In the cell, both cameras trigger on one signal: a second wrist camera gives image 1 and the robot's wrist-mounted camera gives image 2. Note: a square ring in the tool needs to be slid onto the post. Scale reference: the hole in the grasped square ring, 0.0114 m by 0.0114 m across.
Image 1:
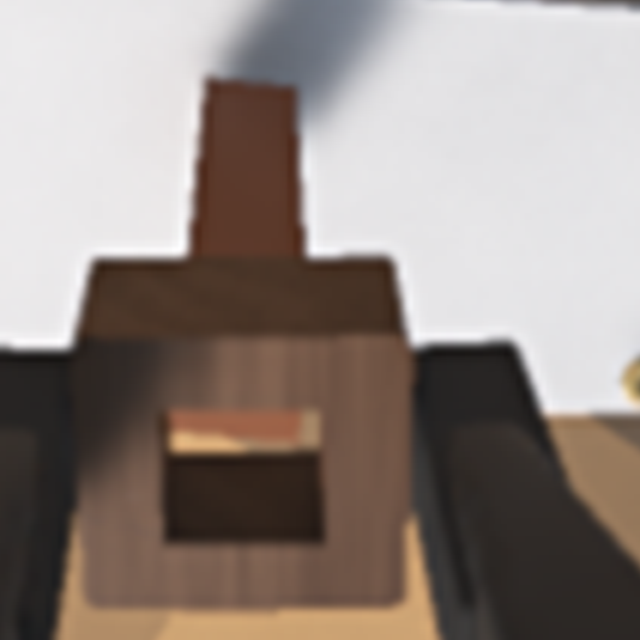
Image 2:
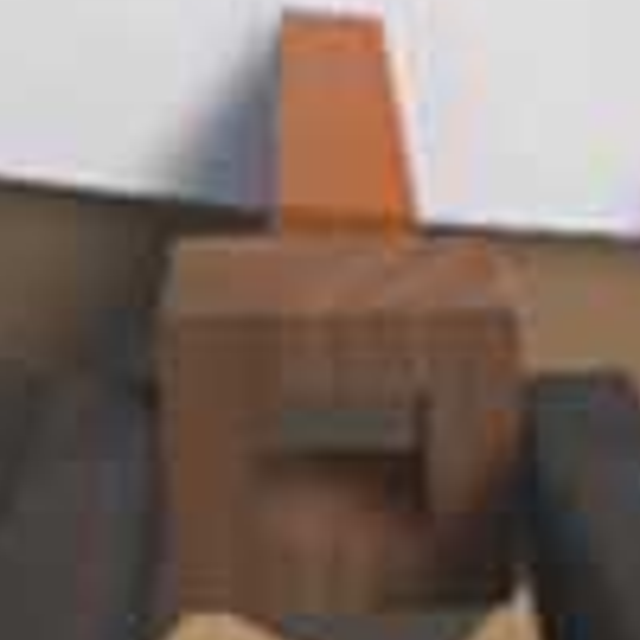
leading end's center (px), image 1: x=244, y=387
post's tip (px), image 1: x=239, y=382
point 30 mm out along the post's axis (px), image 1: x=235, y=586
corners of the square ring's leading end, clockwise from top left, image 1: x=87, y=252, x=397, y=251, x=393, y=508, x=99, y=509
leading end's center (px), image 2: x=337, y=380
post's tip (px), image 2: x=340, y=276
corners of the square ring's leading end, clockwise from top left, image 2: x=169, y=236, x=499, y=230, x=496, y=510, x=182, y=516
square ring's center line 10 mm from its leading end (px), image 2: x=340, y=442
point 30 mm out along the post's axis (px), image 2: x=352, y=454
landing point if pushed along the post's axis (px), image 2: x=334, y=330
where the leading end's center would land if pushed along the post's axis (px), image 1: x=245, y=334
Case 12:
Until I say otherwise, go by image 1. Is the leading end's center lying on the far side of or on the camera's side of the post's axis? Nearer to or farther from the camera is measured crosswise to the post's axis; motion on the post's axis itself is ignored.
camera's side
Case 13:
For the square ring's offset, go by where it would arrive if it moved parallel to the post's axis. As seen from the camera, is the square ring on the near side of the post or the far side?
near
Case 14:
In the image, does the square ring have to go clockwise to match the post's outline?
Yes.
